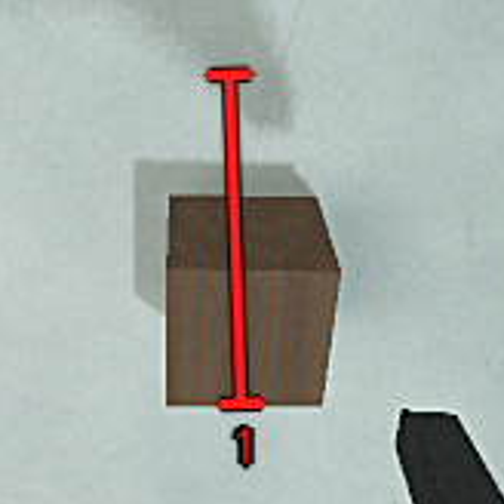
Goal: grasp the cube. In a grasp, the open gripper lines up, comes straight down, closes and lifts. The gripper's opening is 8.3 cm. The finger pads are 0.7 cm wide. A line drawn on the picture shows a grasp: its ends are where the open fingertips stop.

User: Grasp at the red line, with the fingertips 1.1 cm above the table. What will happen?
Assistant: It's held firmly, and lifts cleanly.
